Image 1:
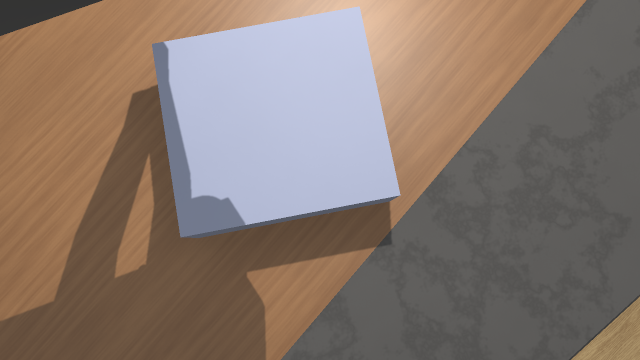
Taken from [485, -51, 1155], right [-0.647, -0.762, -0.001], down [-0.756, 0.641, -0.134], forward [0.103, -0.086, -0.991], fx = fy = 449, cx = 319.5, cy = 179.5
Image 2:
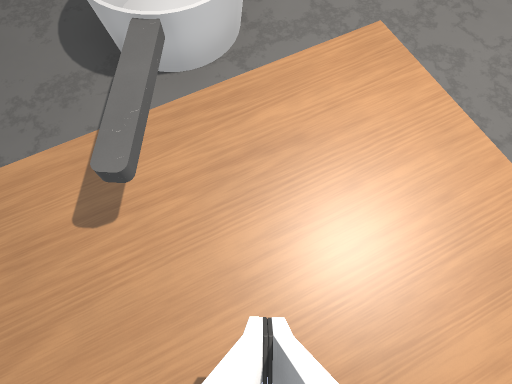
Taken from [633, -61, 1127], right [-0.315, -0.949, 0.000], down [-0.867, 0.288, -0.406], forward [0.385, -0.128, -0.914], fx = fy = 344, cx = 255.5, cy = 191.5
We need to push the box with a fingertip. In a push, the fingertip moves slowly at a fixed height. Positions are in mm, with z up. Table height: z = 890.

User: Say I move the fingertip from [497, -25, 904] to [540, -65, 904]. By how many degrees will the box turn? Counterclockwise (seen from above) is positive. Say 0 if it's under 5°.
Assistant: 0
